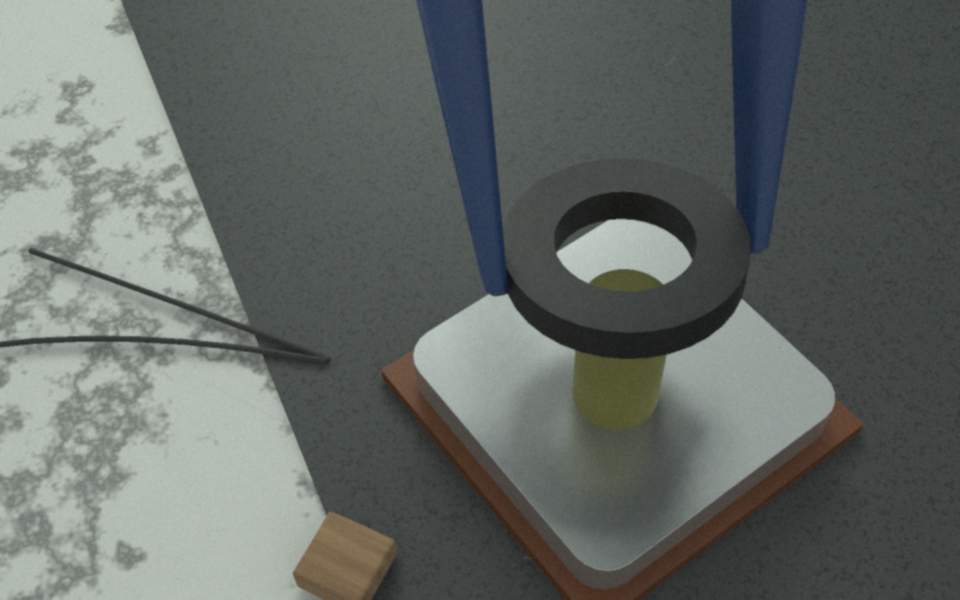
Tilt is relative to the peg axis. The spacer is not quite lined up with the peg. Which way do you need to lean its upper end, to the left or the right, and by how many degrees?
To the right, 3°

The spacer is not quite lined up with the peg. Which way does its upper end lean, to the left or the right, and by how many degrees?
To the left, 3°

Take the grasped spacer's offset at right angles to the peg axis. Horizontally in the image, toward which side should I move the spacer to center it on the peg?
The right.

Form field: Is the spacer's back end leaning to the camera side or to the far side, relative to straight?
The back end leans 7° to the far side.

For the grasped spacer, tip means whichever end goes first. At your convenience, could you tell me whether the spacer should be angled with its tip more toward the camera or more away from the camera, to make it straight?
Away

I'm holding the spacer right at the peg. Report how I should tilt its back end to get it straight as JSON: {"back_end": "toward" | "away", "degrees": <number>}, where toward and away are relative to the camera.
{"back_end": "toward", "degrees": 7}

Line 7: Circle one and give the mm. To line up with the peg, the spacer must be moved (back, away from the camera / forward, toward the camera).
Forward, toward the camera, 9.5 mm

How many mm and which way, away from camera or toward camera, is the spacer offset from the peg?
9.5 mm away from the camera.

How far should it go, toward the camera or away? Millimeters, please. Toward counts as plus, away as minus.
+9.5 mm
